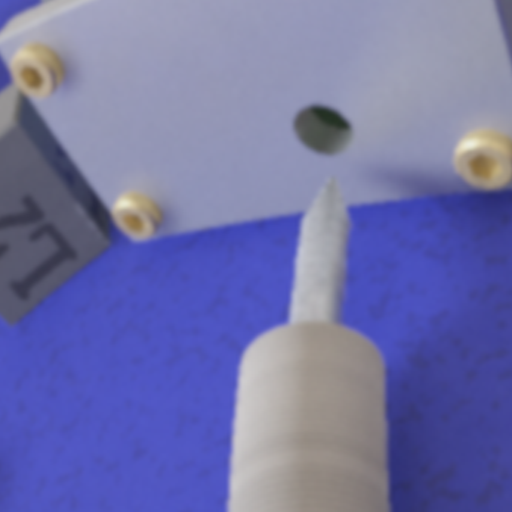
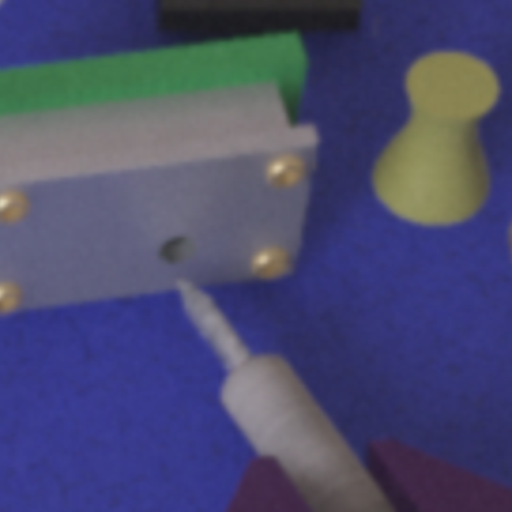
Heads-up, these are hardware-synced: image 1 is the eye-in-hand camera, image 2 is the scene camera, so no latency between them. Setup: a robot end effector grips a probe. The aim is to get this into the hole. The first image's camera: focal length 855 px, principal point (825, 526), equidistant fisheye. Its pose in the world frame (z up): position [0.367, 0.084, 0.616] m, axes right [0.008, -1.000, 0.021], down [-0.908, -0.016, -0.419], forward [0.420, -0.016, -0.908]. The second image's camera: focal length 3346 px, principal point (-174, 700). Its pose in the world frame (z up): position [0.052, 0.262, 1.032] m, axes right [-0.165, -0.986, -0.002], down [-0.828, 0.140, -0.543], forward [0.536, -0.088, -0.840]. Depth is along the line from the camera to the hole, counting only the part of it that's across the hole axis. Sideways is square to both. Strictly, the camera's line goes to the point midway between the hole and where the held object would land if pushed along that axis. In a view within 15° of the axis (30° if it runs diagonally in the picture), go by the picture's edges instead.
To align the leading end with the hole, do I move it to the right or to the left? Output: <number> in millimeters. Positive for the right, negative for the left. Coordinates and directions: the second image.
1.4

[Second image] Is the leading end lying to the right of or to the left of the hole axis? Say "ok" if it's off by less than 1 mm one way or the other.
Left

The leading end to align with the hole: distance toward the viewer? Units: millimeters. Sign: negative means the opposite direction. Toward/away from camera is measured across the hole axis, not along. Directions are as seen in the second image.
4.9

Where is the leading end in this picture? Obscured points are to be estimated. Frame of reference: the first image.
(333, 178)

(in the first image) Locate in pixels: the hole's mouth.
(323, 130)

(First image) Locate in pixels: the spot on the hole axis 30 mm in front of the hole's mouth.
(209, 364)

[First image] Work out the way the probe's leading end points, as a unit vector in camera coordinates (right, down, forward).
[-0.29, -0.87, 0.40]

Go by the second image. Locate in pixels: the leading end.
(178, 277)

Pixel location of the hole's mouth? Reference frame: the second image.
(178, 249)

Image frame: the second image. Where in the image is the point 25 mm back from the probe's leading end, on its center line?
(248, 373)

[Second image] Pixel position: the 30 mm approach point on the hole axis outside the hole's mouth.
(215, 378)

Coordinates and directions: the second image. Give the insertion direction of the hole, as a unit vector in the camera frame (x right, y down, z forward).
[-0.17, -0.83, 0.54]

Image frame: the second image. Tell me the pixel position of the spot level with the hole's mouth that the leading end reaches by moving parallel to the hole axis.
(175, 268)

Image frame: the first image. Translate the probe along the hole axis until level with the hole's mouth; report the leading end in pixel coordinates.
(339, 165)
